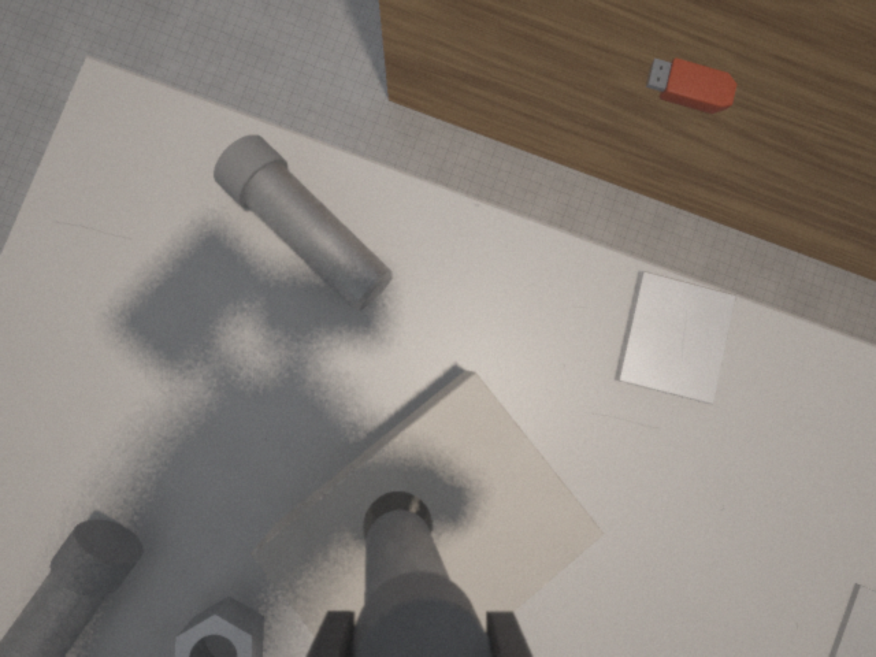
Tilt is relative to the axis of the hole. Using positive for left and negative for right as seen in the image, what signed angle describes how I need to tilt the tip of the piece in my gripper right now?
-5°
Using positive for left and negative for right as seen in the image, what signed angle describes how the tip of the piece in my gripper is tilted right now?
5°
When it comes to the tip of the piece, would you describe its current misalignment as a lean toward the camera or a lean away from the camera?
Away
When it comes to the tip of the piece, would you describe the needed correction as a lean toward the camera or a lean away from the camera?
Toward
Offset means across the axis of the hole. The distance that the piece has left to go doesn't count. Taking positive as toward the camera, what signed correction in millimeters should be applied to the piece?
+2.5 mm
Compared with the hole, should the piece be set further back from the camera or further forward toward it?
Further forward
